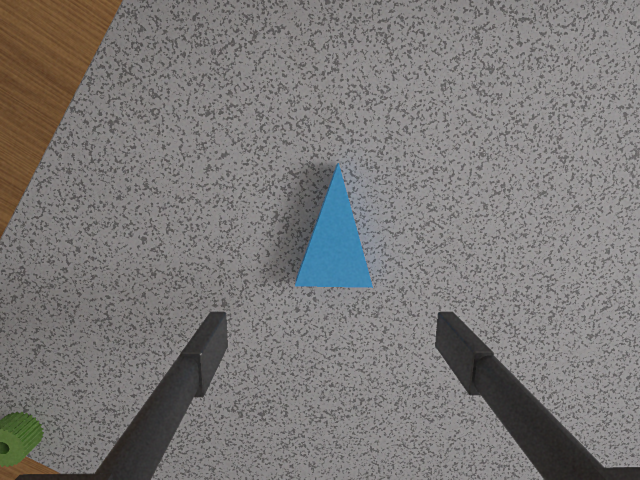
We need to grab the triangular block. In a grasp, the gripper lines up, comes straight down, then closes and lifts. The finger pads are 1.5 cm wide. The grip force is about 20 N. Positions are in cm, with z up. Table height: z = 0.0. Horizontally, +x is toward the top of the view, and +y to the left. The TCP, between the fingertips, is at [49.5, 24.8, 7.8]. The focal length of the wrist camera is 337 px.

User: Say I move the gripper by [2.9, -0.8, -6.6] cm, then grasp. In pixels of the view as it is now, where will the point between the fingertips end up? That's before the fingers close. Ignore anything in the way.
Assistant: [338, 240]

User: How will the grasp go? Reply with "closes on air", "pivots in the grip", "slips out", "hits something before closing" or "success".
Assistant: success
